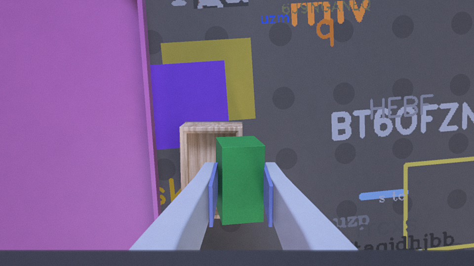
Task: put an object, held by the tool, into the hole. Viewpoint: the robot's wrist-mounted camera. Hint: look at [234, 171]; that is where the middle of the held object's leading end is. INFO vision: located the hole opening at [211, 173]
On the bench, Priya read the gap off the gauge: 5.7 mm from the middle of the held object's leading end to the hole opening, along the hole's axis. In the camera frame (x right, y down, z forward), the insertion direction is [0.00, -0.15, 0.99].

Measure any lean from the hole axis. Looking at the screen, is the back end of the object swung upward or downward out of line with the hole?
downward

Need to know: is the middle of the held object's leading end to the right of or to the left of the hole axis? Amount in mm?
12.9 mm right

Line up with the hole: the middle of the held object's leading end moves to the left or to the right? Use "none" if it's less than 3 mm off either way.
left

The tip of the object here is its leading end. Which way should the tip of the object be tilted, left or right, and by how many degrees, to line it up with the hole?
Right, 11 degrees

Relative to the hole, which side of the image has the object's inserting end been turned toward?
Left

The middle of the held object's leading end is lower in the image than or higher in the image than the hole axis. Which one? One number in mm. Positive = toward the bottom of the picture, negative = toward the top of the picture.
-2.9

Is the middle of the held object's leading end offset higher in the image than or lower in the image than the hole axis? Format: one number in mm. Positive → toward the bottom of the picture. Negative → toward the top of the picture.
-2.9

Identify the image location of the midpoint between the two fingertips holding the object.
[239, 179]

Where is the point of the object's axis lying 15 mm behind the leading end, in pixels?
[240, 180]

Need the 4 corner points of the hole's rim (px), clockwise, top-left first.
[186, 133], [235, 133], [235, 212], [187, 212]

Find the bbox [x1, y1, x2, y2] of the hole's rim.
[186, 133, 235, 212]

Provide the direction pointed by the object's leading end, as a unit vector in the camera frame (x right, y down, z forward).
[-0.19, -0.19, 0.96]

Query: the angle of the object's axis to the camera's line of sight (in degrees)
20

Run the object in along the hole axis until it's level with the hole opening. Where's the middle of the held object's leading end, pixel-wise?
[234, 168]

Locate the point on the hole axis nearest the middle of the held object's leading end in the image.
[210, 176]
